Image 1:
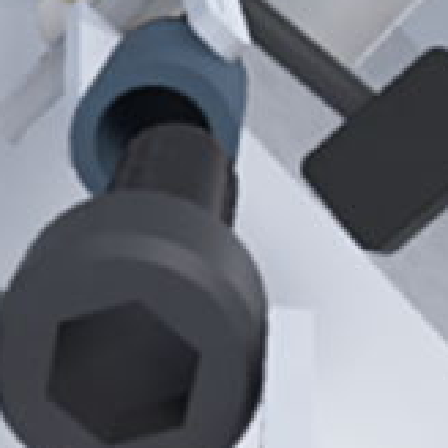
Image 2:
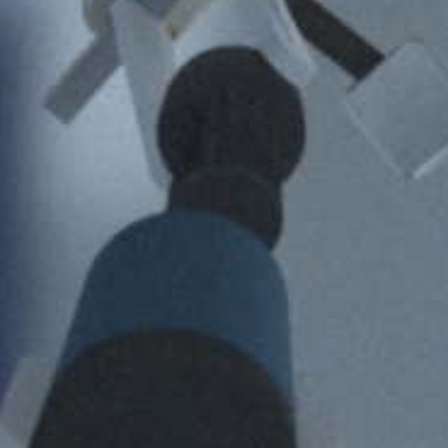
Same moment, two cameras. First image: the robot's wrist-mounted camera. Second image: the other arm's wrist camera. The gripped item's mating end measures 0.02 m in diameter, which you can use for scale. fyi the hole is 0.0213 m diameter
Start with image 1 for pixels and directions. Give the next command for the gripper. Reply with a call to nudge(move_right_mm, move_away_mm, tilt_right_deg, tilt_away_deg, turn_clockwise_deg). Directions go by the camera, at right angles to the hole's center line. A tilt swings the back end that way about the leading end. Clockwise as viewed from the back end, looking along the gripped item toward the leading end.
nudge(-5.7, 2.7, 0, 0, 0)
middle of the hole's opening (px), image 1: [153, 143]
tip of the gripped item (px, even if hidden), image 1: [176, 182]
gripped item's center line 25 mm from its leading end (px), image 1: [162, 232]
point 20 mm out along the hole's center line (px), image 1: [141, 174]
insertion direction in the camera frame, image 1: [0.01, -0.38, 0.93]
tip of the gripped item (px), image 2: [224, 222]
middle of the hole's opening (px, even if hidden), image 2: [185, 308]
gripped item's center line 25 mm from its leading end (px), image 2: [227, 177]
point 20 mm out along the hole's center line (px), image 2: [191, 259]
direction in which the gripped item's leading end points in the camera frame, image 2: [0.04, 0.47, -0.88]
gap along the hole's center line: 27.3 mm
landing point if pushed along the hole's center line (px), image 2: [219, 284]
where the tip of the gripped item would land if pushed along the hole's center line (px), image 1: [189, 139]
